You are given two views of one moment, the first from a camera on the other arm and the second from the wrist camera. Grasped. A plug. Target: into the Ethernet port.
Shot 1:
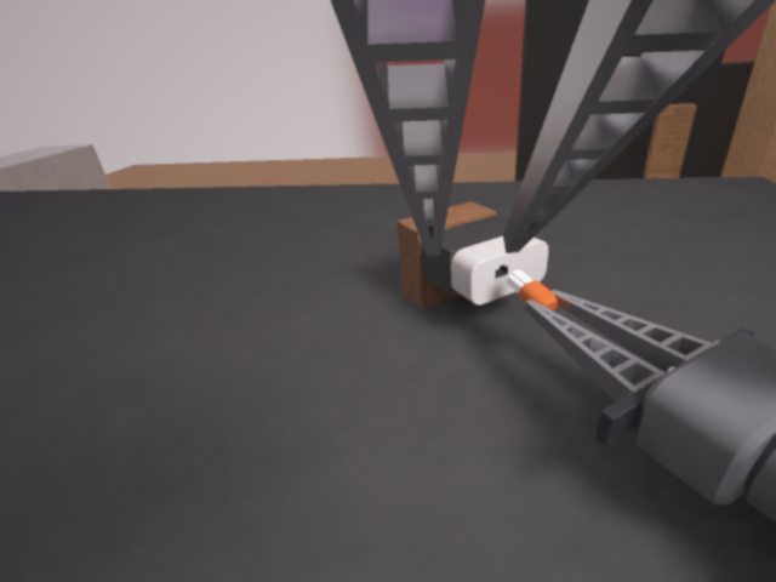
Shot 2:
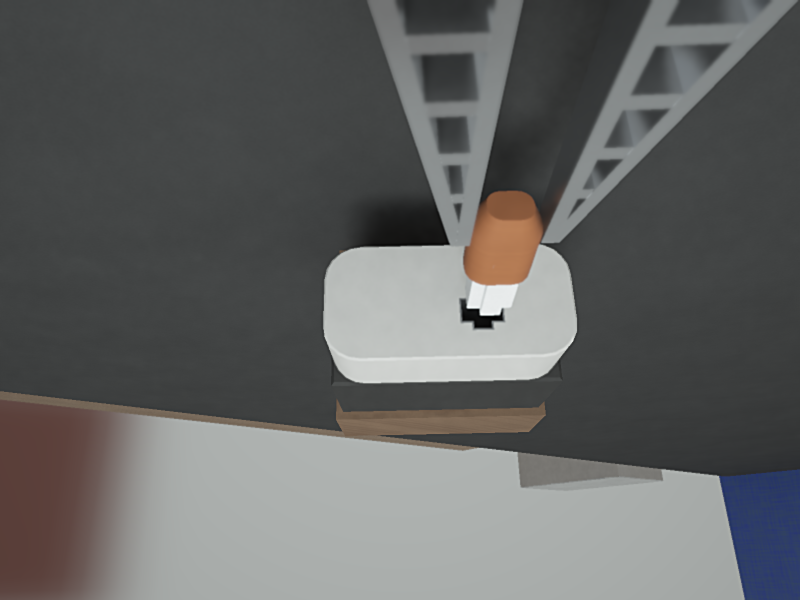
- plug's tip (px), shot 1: (513,277)
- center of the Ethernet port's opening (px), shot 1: (501,272)
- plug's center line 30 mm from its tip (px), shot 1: (543,301)
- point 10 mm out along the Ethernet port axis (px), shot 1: (511,277)
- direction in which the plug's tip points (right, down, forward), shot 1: [-0.46, -0.56, 0.70]
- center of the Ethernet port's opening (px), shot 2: (481,310)
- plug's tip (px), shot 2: (487,297)
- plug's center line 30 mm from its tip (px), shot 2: (505,226)
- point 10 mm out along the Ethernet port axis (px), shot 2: (486,296)
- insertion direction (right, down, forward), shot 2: [0.01, 0.38, 0.93]
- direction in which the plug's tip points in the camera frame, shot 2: [-0.02, 0.53, 0.85]
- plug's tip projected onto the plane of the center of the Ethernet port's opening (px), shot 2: (482,314)
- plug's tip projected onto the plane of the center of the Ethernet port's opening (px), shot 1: (501,270)

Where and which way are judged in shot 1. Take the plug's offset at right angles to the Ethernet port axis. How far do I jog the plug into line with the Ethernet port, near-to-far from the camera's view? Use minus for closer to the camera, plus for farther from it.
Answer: +0.8 mm

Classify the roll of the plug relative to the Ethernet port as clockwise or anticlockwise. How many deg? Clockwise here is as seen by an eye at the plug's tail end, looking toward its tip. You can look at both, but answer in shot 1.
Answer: anticlockwise, 1°

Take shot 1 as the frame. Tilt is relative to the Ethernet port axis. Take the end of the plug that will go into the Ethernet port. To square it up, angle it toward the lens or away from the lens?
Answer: Away from the lens

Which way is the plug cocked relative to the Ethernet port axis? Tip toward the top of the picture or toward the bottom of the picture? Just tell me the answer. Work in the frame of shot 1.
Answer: up

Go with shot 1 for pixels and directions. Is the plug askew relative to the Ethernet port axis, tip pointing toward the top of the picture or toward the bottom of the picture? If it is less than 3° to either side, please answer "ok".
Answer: up

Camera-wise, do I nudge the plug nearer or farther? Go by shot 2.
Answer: farther
